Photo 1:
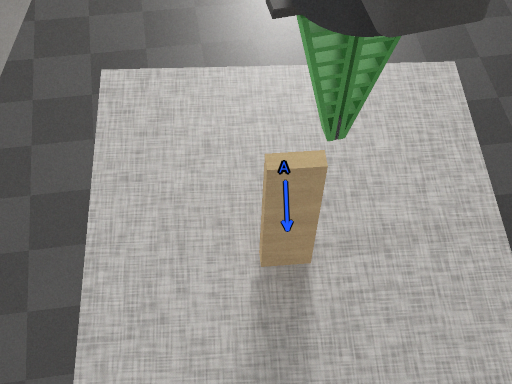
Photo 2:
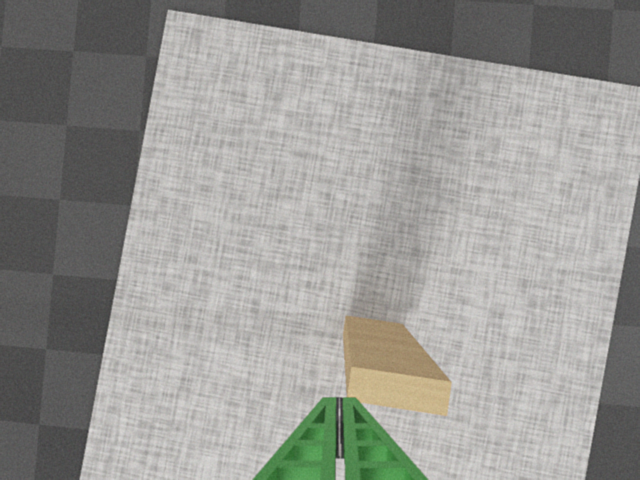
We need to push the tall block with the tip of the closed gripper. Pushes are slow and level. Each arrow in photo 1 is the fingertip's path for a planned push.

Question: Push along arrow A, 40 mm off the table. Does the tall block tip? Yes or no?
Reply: Yes
